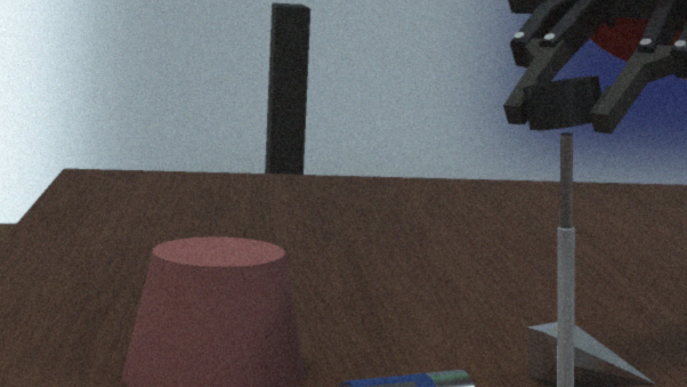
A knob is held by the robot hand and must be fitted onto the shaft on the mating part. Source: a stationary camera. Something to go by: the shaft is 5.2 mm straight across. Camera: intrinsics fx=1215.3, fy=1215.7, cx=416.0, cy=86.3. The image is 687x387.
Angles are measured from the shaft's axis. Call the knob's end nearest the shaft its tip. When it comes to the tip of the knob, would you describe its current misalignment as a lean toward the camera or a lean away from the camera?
Toward

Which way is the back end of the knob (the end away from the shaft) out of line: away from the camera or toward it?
Away from the camera

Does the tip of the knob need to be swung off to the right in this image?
No.

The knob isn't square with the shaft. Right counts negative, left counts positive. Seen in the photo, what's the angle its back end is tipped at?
9°
